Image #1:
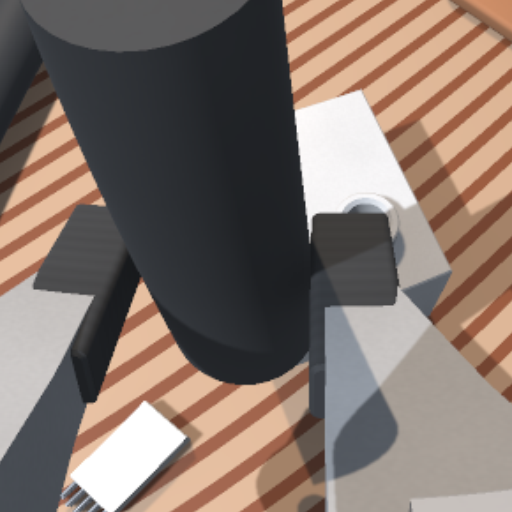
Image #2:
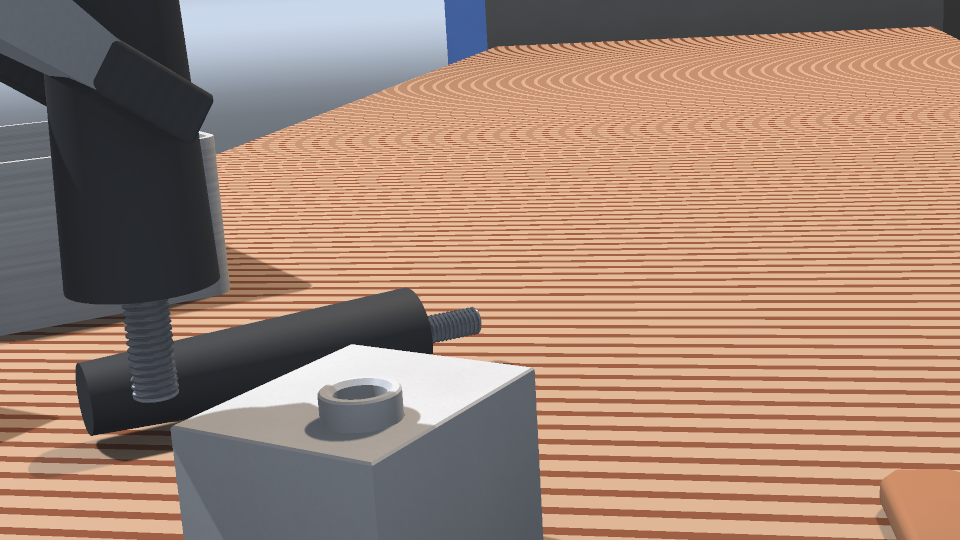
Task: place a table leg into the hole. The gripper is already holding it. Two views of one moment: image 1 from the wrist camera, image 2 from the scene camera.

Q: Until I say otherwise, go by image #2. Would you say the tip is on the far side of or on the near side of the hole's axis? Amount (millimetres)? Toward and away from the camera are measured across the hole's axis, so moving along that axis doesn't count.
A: 8.8 mm to the far side

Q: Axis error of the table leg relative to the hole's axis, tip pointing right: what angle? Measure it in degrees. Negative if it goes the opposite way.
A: -0.2
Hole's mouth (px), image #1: (366, 221)
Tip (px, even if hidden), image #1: (252, 340)
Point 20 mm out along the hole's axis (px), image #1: (372, 180)
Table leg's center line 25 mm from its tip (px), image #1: (241, 306)
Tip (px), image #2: (156, 395)
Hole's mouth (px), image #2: (359, 388)
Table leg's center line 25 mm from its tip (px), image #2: (139, 252)
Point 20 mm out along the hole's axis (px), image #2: (349, 273)
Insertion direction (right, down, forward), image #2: [0.06, 0.97, 0.23]
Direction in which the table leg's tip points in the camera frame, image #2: [0.05, 0.97, 0.24]
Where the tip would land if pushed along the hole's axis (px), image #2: (156, 396)
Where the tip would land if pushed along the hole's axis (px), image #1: (252, 340)
